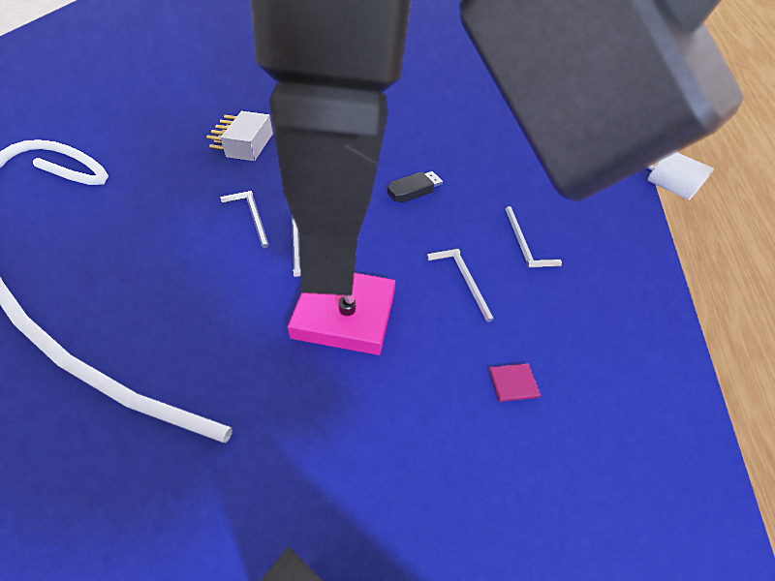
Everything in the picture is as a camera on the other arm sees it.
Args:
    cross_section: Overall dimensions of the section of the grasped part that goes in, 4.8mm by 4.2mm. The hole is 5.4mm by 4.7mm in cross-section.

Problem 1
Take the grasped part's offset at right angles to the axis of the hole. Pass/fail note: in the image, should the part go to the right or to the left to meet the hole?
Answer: To the left
